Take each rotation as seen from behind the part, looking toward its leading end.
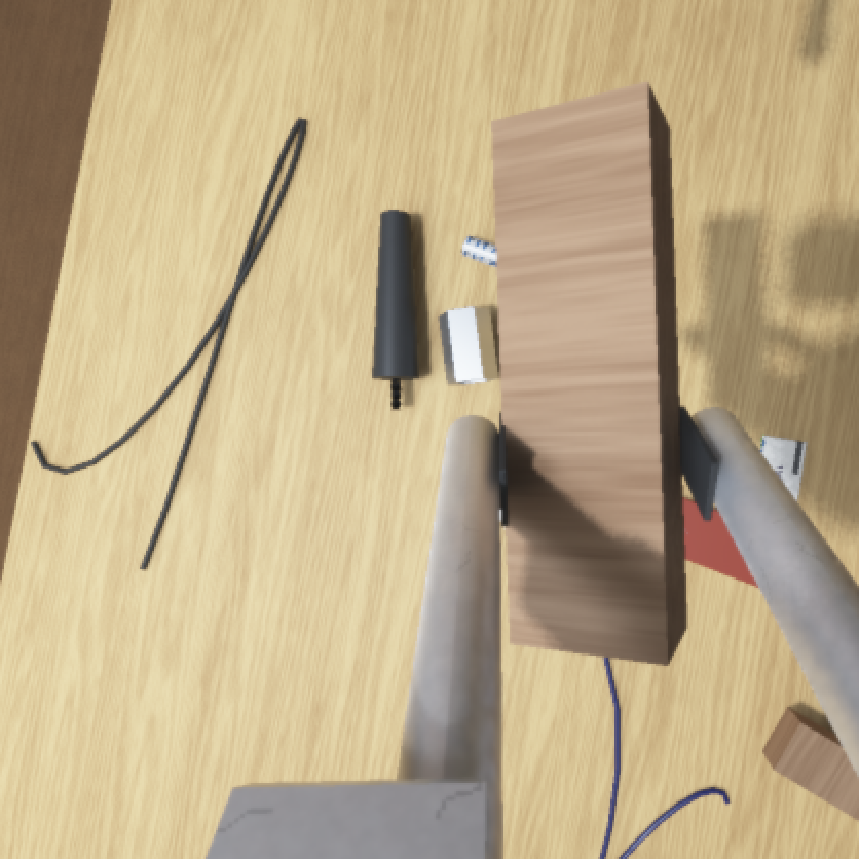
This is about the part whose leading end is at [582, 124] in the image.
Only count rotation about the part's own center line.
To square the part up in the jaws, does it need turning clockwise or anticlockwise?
clockwise
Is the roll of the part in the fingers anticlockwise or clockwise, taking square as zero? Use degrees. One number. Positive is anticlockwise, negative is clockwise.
25
